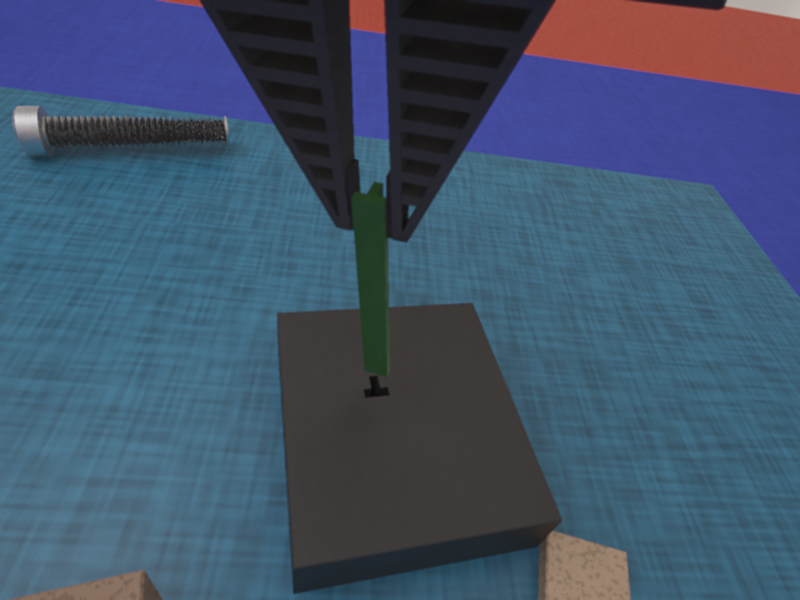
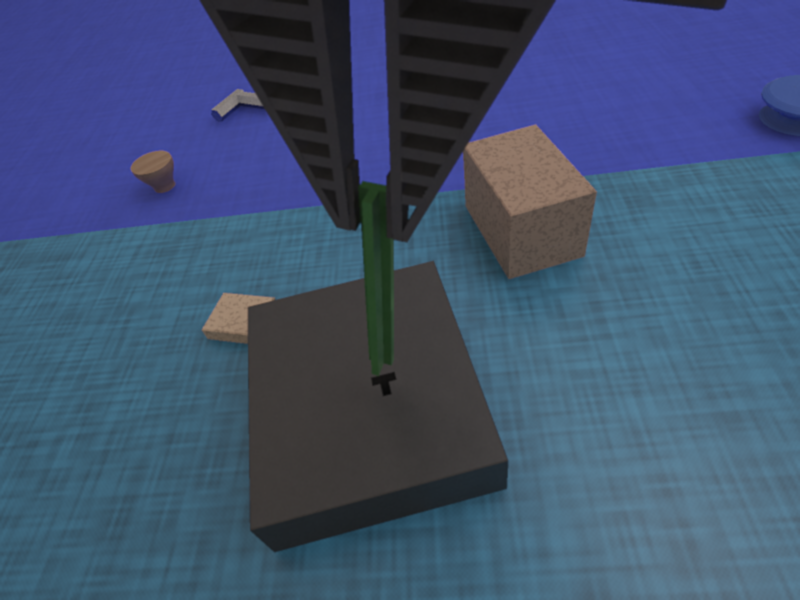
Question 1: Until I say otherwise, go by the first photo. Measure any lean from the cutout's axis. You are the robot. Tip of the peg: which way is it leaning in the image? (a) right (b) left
a
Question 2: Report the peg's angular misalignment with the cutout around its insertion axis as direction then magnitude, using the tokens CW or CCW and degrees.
CW 29
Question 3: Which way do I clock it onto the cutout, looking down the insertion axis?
Counterclockwise
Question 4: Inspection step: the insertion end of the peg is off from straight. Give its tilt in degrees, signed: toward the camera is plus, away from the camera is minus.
-3°
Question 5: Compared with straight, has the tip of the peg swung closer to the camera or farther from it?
farther
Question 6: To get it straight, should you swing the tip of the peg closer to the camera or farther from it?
closer
